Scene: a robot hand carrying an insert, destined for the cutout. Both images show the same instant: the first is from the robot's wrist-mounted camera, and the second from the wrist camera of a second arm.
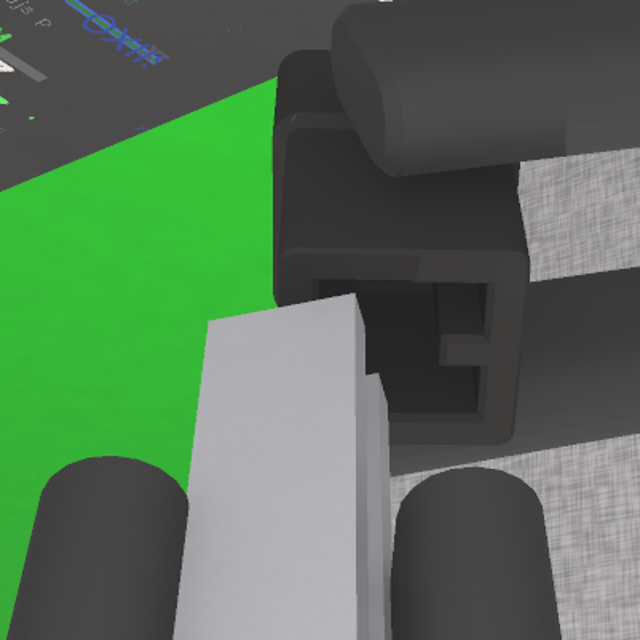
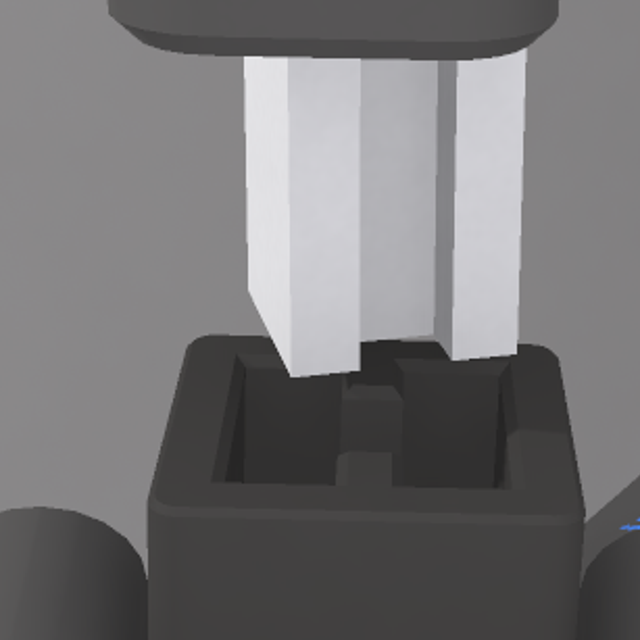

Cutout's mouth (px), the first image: (400, 353)
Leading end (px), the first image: (300, 363)
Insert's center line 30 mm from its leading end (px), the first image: (289, 605)
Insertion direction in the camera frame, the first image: [-0.04, -0.52, 0.85]
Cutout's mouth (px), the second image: (371, 417)
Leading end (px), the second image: (378, 321)
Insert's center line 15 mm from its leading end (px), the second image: (379, 97)
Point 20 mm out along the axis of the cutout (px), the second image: (383, 97)
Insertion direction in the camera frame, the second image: [-0.06, 0.94, 0.33]
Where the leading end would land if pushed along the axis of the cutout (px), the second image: (377, 350)
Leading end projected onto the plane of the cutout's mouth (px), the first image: (300, 350)

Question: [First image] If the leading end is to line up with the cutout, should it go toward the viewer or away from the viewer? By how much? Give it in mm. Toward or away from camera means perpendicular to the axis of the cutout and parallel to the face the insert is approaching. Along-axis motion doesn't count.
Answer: Away, 0.4 mm

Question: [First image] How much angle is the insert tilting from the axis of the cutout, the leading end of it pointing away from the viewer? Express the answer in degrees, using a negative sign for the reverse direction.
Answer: -2

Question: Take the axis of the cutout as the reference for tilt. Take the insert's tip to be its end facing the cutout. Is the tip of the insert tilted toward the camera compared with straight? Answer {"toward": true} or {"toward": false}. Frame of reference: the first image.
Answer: {"toward": true}

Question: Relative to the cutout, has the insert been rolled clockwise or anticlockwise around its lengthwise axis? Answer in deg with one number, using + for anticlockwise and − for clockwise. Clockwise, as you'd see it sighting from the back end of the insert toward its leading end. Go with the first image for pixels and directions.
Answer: 15

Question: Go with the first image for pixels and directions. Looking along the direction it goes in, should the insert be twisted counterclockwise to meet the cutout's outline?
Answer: No.

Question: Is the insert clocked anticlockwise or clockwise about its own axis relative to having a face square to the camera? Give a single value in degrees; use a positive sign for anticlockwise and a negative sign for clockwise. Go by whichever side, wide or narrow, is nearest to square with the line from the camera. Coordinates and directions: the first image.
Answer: 16

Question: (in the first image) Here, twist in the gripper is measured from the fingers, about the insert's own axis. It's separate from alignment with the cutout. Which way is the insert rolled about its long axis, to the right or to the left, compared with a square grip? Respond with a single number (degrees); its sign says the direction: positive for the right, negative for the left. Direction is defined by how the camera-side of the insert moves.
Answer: -16

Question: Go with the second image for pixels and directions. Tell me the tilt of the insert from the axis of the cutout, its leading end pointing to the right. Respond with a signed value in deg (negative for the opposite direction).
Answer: 2

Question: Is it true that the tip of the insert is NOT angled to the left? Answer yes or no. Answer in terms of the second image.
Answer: yes
